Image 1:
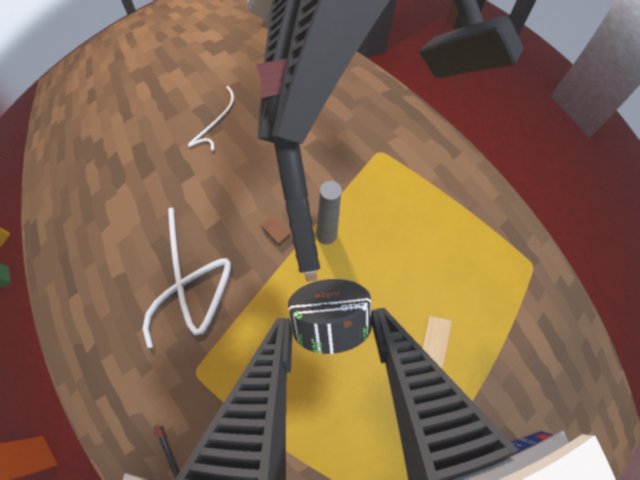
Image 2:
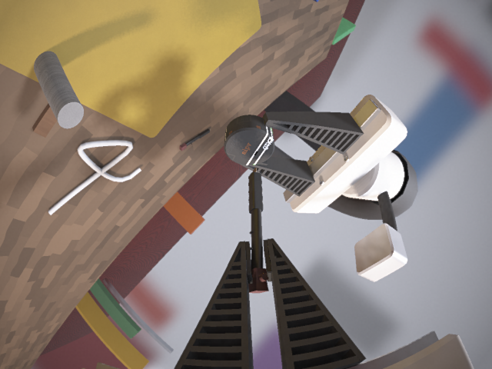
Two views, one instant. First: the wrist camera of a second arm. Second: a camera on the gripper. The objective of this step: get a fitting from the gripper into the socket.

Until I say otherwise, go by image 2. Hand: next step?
Tilt the fitting's tail end 3 degrees toward the viewer, pivoting on its tip. Move the fitting 1.6 mm to the right and 3.6 mm toward the viewer. Then push it straight in.
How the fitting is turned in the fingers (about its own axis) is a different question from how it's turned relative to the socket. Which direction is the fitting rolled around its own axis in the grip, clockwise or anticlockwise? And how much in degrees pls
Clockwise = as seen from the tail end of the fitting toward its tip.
Hard to tell from this view: probably between 52 degrees clockwise and 20 degrees clockwise. A closer look or another angle would help.
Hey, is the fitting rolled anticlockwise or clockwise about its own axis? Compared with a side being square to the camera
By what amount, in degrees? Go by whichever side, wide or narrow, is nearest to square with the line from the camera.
Unclear from this view: probably between 49 degrees clockwise and 2 degrees anticlockwise. A closer look or another angle would help.
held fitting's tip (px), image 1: [312, 280]
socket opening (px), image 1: [325, 304]
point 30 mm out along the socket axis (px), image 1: [317, 232]
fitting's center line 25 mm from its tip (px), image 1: [299, 216]
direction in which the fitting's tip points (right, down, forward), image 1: [0.16, 0.93, 0.34]
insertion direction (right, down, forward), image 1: [0.10, 0.94, 0.33]
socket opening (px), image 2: [256, 153]
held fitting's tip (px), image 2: [254, 169]
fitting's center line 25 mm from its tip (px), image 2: [255, 201]
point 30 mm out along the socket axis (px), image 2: [258, 187]
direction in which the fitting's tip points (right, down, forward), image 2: [0.00, -0.82, 0.57]
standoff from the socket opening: 11.5 mm
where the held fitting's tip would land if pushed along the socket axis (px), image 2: [254, 157]
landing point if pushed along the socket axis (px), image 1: [315, 306]
